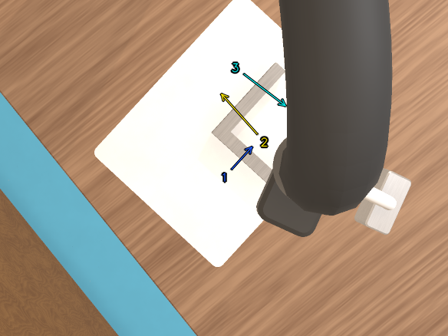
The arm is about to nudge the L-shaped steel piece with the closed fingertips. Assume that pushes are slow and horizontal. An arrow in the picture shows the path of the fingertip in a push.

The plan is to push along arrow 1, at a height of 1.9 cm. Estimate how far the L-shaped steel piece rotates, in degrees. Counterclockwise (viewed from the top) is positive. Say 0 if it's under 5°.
13
